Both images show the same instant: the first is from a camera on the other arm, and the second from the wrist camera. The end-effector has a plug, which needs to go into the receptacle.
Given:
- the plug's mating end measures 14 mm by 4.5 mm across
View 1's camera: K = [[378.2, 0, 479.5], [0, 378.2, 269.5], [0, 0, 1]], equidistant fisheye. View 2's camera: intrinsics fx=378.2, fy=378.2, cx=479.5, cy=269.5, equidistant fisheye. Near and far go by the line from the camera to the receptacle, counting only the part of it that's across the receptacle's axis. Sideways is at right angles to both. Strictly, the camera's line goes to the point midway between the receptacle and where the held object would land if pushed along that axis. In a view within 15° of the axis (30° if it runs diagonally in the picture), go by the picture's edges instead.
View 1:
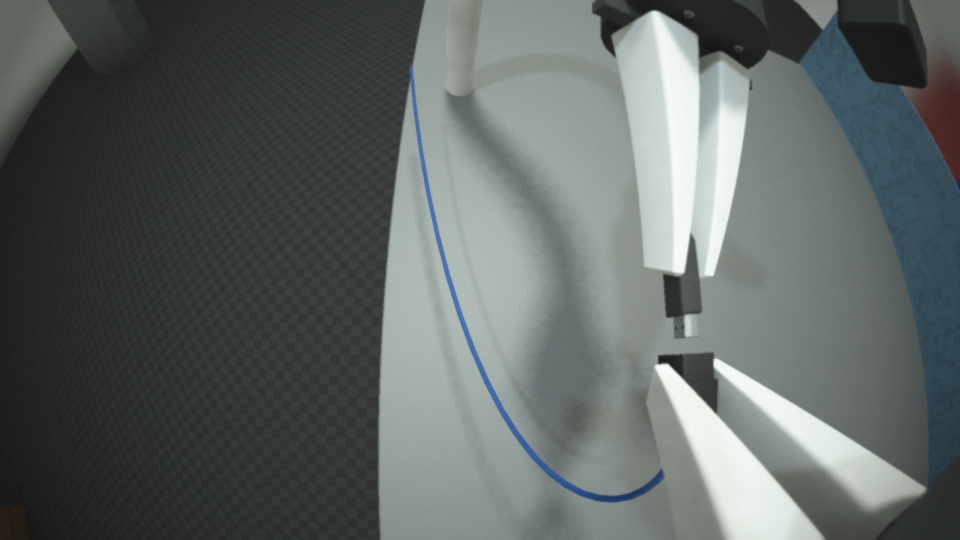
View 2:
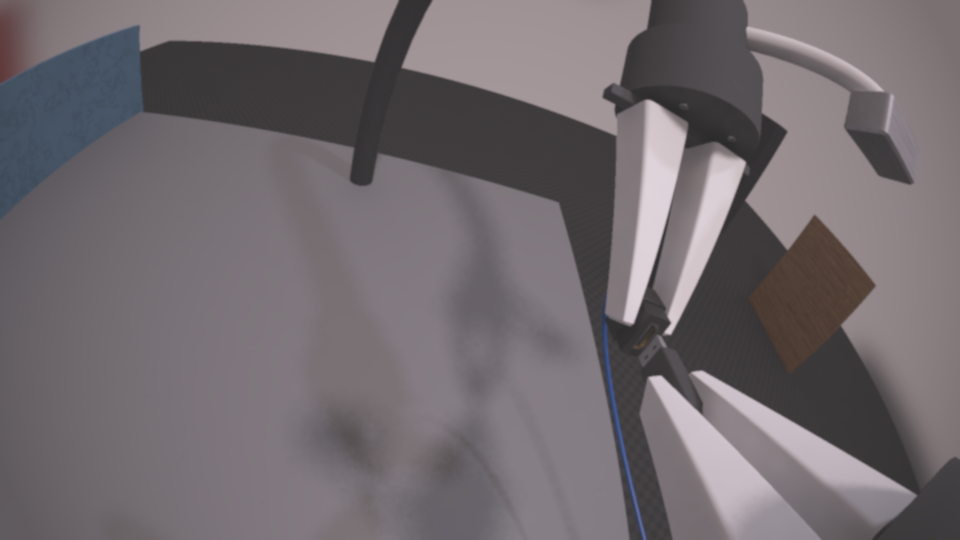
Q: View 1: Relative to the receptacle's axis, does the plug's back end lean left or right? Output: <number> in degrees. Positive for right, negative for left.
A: -0.4
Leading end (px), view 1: [684, 338]
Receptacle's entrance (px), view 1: [684, 353]
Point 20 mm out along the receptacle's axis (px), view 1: [682, 303]
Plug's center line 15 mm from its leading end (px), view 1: [682, 300]
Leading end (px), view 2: [650, 346]
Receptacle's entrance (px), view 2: [646, 337]
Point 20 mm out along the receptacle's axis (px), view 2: [661, 368]
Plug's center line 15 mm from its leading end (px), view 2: [662, 371]
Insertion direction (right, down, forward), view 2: [-0.01, -0.52, 0.85]
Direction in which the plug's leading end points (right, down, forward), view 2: [-0.01, -0.53, 0.85]
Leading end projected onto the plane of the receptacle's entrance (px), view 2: [646, 337]
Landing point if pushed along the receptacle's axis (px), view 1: [684, 353]
